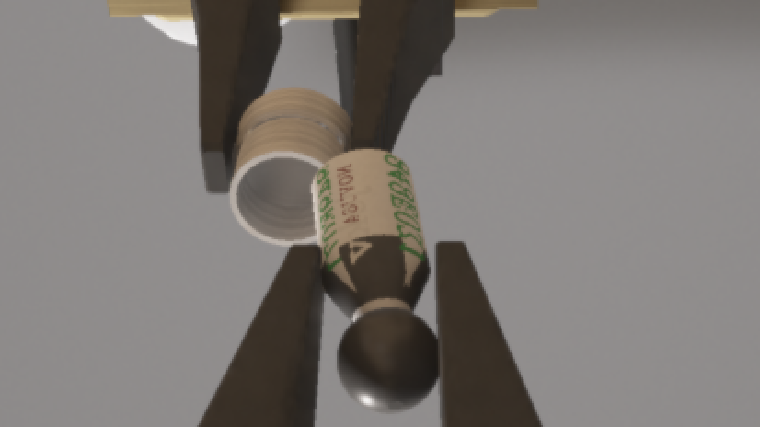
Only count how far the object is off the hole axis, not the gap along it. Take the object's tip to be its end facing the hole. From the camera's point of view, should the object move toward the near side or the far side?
Toward the far side.
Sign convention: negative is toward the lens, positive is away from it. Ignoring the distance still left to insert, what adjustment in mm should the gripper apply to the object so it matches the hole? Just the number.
14.8
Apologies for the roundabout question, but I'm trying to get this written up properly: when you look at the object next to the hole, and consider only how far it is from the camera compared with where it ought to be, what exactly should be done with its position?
Move it farther from the camera
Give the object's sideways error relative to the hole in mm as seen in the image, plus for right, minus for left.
+13.4 mm
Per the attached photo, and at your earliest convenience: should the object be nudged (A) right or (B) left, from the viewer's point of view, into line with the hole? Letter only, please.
B
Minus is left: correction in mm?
-13.4 mm
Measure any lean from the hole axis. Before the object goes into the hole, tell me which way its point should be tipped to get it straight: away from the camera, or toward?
Away
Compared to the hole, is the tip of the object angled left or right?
Left.
